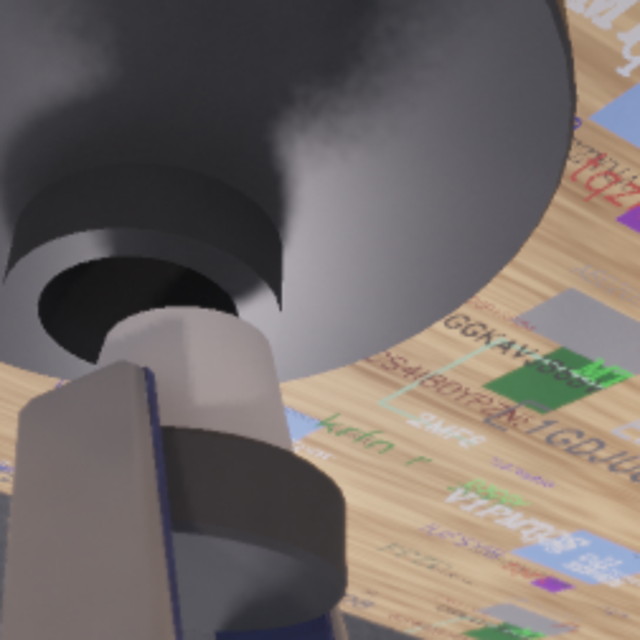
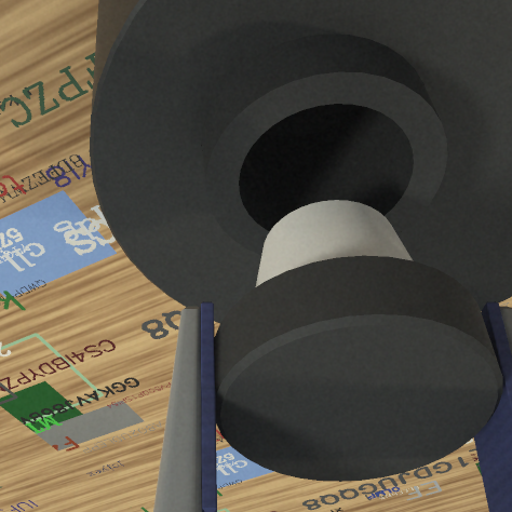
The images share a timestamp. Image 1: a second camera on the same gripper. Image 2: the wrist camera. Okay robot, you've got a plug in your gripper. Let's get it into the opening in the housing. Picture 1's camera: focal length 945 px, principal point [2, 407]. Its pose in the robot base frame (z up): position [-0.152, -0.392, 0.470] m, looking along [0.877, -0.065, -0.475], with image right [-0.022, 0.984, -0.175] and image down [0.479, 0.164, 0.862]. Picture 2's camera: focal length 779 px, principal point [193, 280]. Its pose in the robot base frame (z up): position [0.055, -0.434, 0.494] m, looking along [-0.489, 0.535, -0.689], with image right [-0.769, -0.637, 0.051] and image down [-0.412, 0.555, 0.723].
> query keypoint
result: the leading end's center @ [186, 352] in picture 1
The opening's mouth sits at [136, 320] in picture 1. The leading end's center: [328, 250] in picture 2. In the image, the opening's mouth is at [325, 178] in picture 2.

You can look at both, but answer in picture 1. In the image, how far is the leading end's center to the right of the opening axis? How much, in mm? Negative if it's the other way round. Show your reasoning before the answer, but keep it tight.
Leading end at [186, 352], opening at [136, 320]
Gap along the axis ≈ 8.9 mm
Pushed straight in, it lands at [191, 304]
Its miss has a component of 52.2 px right
Scale that way ≈ 6.45 px/mm
Offset = 52.2 / 6.45 = 8.1 mm
So: 8.1
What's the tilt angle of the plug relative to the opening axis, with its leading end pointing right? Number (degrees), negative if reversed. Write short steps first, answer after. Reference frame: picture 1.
Leading end at [186, 352]
20 mm back along its center line: [178, 476]
If it were straight, that would be at [174, 473]
The difference has a component of 4.3 px right
At about 7.3 px/mm, that's 4.3 / 7.3 = 0.6 mm
Its rear end leans asin(0.6 / 20) = 2° that way, so its leading end points left
So: -2
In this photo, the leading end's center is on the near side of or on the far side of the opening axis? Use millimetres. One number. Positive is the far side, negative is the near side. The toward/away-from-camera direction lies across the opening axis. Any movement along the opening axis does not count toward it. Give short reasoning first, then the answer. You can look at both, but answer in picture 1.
Picture 1: leading end at [186, 352], opening at [136, 320]
Picture 2: leading end at [328, 250], opening at [325, 178]
Let g be the gap along the axis, d the offset away from picture 1's camera, and s the offset to the right in picture 1
s ≈ 8.1 mm
In picture 1 it looks 3.9 mm out along the axis: 0.82 g + 0.57 d - 0.02 s = 3.9
In picture 2 it looks 13.0 mm out along the axis: 0.65 g - 0.6 d + 0.47 s = 13.0
Solving: g = 8.9 mm, d = -5.7 mm
So: -5.7
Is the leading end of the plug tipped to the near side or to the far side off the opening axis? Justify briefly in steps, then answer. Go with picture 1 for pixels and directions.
If it were straight, the plug would be seen about 57° from end-on
It's seen about 59° from end-on
Its rear end leans 59 - 57 = 2° to the far side, so its leading end points to the near side
So: near side
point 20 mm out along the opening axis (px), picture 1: [122, 429]
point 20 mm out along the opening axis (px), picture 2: [345, 253]
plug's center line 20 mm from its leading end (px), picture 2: [342, 333]
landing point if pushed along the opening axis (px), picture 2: [320, 218]
